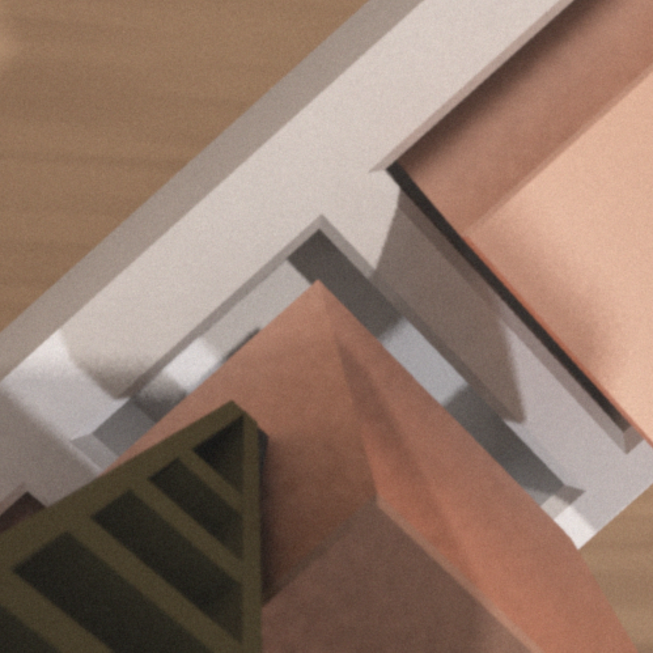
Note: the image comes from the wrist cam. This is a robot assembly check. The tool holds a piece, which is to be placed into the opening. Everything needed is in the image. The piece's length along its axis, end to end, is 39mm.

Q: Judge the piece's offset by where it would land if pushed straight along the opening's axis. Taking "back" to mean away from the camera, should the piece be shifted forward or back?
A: back
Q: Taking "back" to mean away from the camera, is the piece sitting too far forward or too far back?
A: too far forward
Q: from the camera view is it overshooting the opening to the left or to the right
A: to the left
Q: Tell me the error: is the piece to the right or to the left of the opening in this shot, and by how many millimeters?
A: To the left, 1.0 millimeters
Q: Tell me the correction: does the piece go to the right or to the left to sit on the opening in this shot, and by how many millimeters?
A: To the right, 1.0 millimeters
